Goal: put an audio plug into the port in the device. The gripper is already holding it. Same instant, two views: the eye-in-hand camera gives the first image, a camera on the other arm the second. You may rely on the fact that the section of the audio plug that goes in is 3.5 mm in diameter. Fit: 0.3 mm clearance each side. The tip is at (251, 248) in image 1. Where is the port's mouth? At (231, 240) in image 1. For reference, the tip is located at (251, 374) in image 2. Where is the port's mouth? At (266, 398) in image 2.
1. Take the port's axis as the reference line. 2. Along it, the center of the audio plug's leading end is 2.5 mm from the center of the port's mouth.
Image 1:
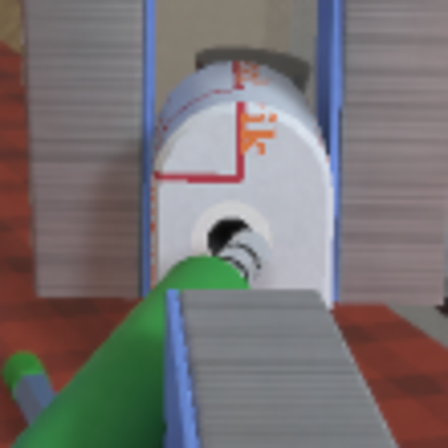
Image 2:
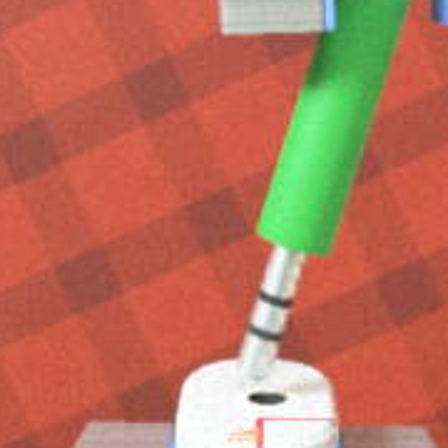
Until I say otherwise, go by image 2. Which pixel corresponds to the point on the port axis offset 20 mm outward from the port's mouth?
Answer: (270, 200)
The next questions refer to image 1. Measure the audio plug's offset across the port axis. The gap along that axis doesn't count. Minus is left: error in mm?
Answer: 2 mm
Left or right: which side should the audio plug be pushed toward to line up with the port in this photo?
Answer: left
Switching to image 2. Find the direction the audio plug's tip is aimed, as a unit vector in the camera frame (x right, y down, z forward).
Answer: [-0.30, 0.95, 0.03]
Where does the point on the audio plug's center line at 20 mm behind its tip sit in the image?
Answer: (311, 184)
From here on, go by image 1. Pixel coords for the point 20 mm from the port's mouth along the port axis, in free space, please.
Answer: (239, 326)
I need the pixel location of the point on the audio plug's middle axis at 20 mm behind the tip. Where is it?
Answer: (185, 331)
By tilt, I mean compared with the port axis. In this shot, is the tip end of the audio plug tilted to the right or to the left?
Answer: It's tilted to the right.
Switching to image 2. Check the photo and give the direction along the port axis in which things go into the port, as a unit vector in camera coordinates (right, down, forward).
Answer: [-0.02, 1.00, 0.04]
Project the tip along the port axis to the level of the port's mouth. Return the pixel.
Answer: (251, 399)
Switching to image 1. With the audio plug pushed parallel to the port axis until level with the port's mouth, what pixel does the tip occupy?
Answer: (250, 239)
